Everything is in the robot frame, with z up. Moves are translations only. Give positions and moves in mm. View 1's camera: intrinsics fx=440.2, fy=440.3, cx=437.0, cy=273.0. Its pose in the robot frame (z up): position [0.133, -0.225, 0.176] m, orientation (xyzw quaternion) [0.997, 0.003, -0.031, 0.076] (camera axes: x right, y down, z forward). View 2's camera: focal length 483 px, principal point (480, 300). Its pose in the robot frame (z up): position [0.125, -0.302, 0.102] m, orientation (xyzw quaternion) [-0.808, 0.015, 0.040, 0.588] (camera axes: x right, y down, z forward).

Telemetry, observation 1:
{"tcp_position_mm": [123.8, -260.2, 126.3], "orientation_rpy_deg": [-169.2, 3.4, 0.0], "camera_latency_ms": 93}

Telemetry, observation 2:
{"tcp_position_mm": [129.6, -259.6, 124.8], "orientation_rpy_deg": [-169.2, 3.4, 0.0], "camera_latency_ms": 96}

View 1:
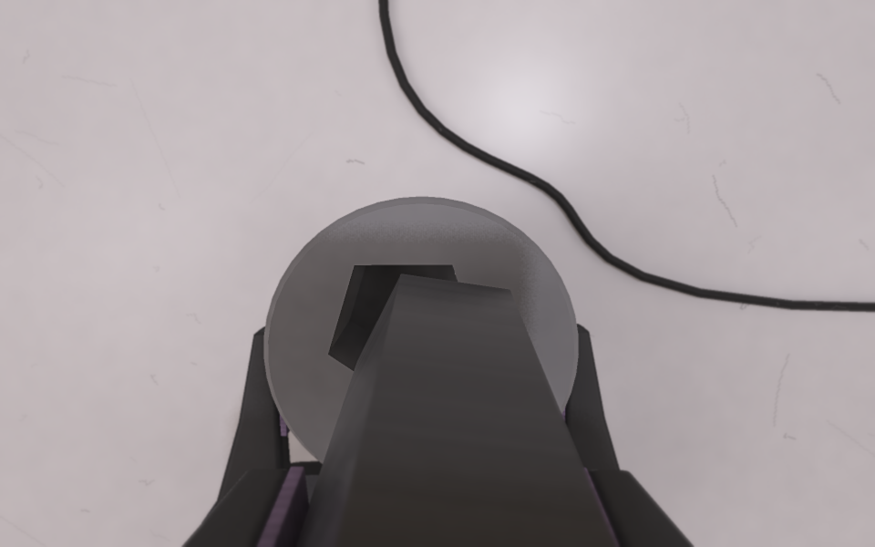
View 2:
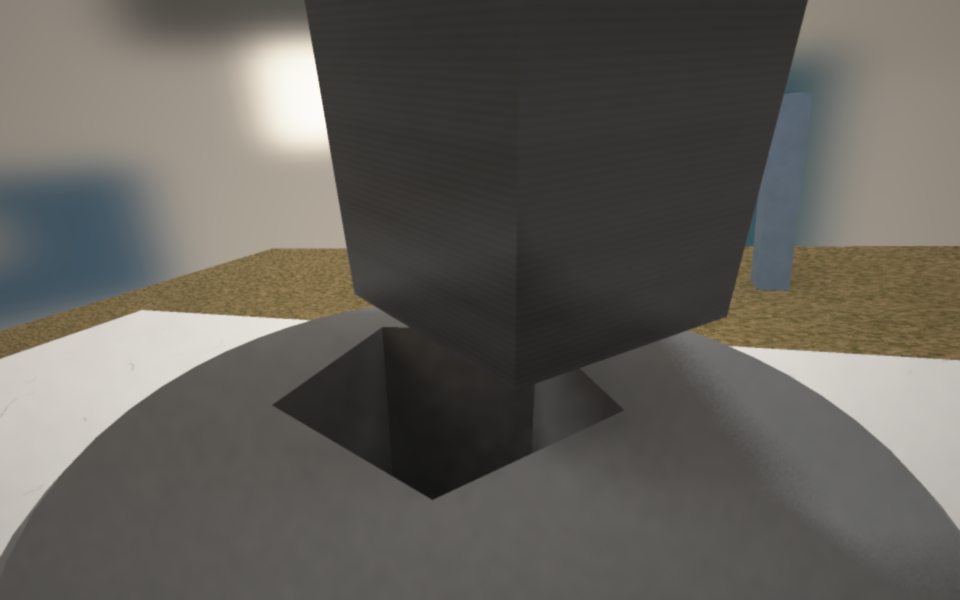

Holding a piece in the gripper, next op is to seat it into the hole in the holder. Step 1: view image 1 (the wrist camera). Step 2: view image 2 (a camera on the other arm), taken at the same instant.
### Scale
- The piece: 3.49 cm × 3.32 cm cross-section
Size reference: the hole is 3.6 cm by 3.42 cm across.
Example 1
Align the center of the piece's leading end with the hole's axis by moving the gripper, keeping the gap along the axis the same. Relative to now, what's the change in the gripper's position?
[-8.8, 0.2, 0.8]
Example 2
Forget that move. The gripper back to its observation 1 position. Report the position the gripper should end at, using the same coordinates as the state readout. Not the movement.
[123.8, -260.2, 126.3]
